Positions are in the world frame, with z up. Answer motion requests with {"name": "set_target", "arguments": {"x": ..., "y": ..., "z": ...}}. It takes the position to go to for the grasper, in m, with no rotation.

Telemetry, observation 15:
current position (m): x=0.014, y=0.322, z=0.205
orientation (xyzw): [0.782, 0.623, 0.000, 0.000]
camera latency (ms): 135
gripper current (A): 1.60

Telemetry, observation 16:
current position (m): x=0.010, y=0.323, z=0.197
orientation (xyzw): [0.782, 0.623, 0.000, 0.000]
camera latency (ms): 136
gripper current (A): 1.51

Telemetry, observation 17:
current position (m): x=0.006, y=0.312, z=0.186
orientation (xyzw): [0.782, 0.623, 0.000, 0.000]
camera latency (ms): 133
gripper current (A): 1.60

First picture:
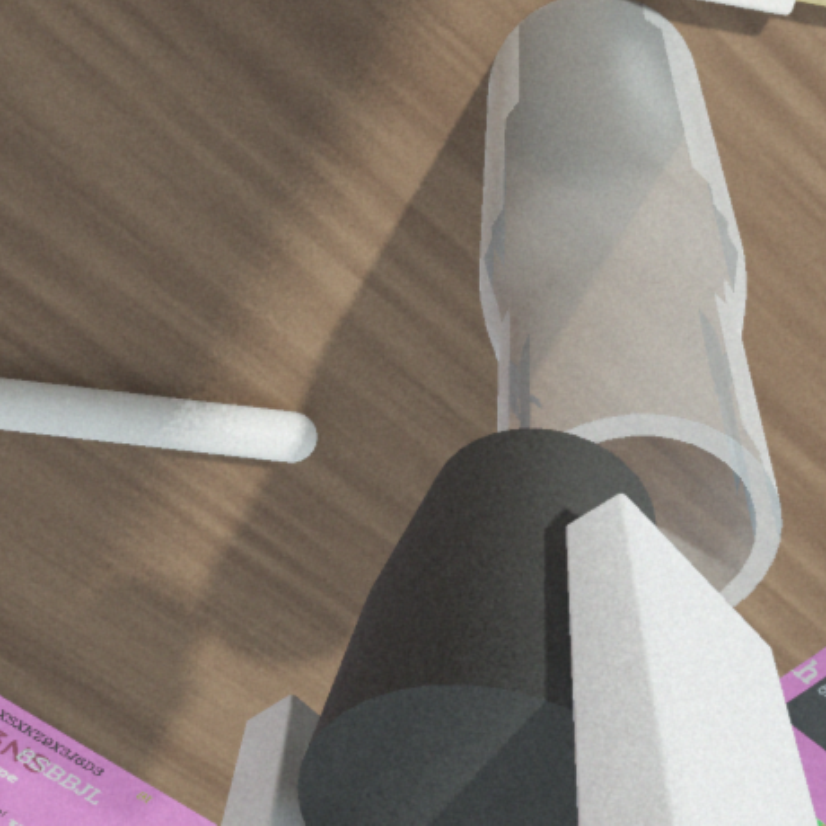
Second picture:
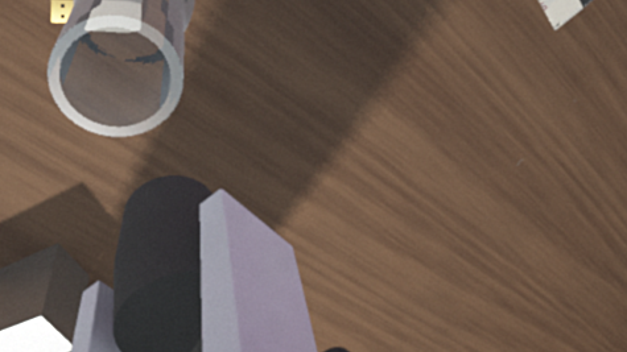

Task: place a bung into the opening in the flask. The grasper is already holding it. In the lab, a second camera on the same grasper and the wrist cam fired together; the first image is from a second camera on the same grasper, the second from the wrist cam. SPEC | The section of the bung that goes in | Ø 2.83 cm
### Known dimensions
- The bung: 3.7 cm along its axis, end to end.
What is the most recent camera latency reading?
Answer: 133 ms
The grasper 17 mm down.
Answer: {"name": "set_target", "arguments": {"x": 0.006, "y": 0.312, "z": 0.169}}
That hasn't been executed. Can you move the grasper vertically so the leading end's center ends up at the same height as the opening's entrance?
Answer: {"name": "set_target", "arguments": {"x": 0.006, "y": 0.312, "z": 0.159}}
